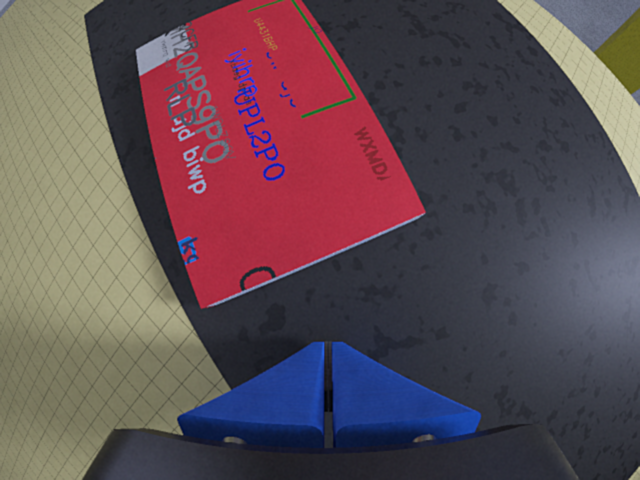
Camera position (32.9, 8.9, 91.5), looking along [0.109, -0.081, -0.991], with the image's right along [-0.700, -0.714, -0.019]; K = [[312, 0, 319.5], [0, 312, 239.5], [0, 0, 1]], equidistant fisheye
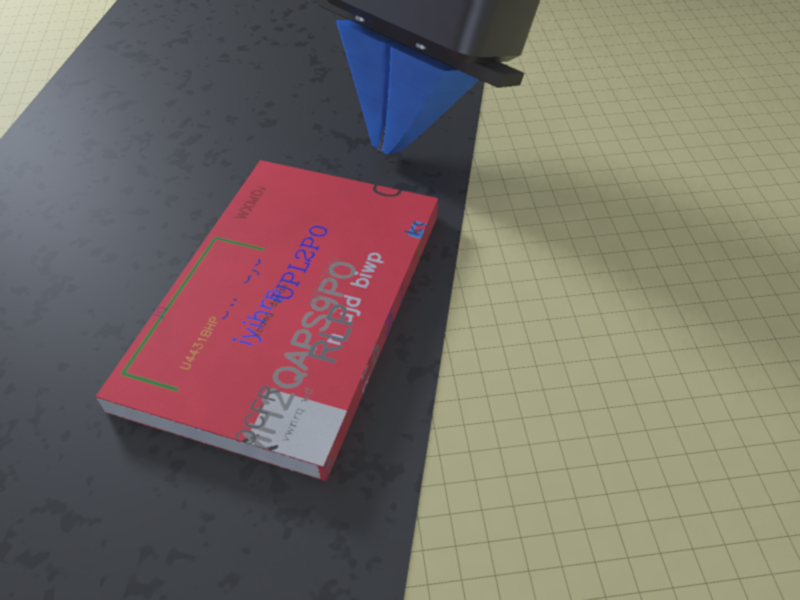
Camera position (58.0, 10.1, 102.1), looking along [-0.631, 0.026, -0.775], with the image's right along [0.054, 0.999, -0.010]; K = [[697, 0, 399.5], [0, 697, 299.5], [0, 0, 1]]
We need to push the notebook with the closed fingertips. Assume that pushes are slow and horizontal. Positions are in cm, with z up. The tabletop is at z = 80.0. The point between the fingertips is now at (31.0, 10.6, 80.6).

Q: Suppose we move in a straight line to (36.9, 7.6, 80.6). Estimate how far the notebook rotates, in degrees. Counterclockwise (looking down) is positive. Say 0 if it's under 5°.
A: 0
